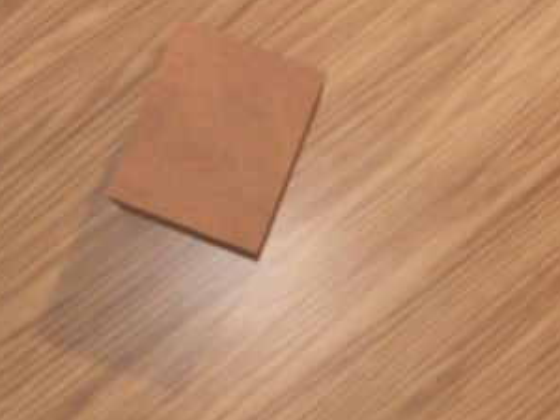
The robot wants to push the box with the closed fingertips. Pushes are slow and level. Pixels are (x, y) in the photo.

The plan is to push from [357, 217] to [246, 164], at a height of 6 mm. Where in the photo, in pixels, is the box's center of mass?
[220, 144]

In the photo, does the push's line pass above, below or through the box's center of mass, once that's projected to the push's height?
Through it

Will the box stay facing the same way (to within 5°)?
Yes
